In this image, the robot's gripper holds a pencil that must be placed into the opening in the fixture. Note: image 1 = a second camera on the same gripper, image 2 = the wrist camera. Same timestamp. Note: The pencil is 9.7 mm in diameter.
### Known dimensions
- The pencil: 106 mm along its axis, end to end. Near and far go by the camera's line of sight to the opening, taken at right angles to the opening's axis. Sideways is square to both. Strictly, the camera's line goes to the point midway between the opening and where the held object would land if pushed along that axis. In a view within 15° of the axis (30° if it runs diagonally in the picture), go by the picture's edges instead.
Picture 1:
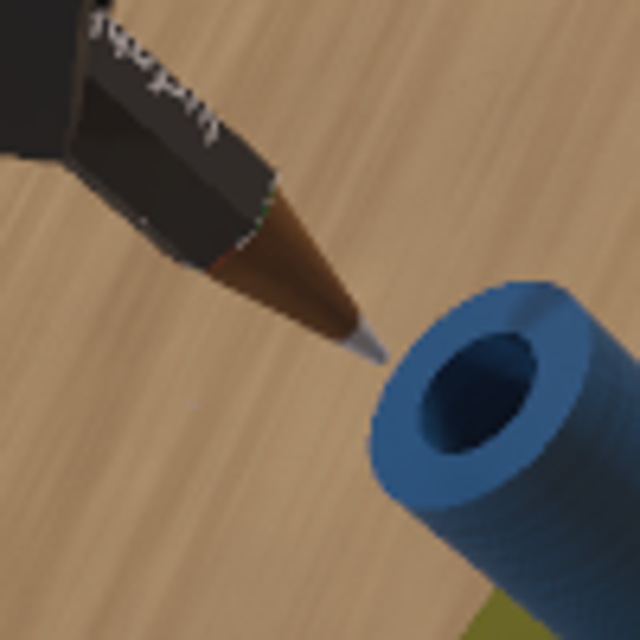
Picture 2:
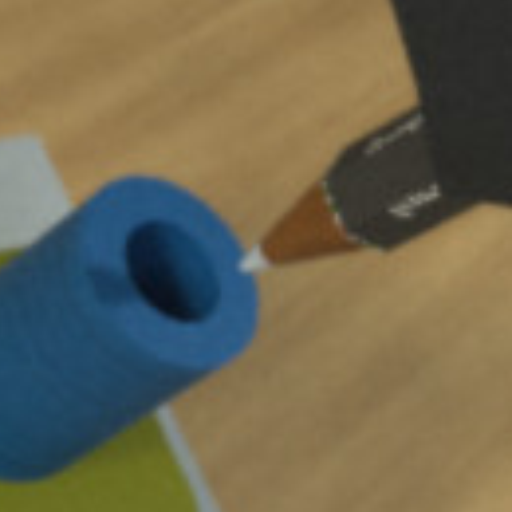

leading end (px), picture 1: (384, 360)
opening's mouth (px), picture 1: (476, 392)
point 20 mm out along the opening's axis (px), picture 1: (305, 236)
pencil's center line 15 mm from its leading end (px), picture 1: (245, 236)
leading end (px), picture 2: (243, 267)
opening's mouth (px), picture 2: (173, 271)
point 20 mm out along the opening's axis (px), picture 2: (305, 176)
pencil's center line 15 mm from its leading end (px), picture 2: (349, 208)
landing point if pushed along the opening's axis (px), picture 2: (203, 295)
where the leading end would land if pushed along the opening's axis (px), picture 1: (436, 407)
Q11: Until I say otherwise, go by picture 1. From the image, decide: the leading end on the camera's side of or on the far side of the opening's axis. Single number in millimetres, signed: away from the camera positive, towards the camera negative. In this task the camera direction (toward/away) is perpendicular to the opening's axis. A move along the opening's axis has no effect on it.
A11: 2
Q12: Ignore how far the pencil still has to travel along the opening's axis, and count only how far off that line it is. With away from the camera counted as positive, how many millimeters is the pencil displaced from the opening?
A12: 2 mm
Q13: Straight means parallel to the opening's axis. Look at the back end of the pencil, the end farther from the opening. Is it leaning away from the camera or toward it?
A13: Away
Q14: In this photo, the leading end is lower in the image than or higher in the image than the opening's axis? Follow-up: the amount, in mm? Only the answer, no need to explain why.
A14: 3 mm lower
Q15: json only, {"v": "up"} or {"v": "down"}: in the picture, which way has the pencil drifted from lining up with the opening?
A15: {"v": "down"}
